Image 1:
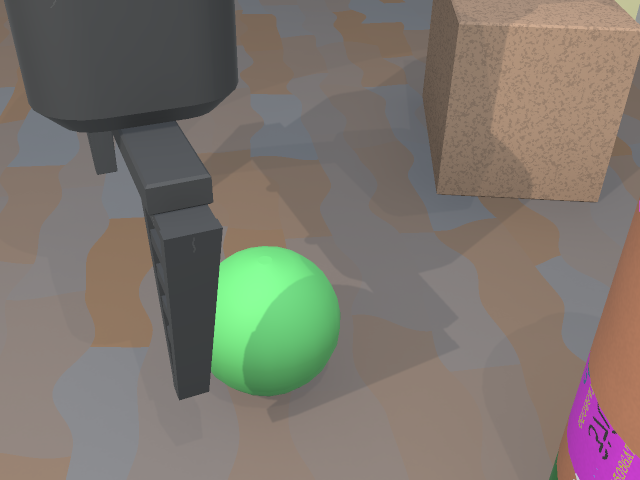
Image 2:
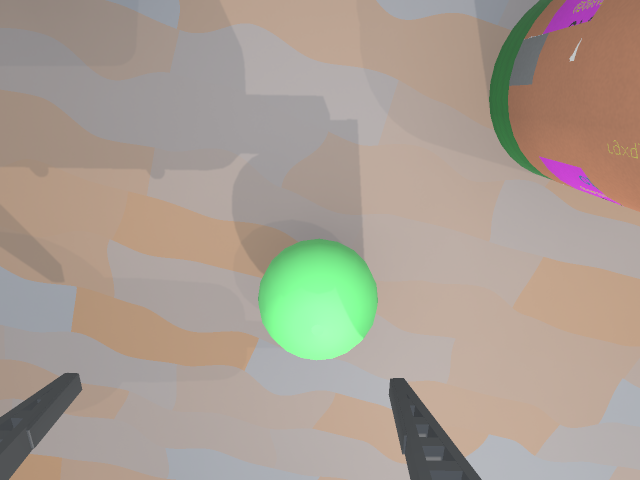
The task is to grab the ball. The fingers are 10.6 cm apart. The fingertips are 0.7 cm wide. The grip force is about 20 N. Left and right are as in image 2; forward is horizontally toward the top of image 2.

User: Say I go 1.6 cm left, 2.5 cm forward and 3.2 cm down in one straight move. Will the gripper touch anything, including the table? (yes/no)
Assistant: yes
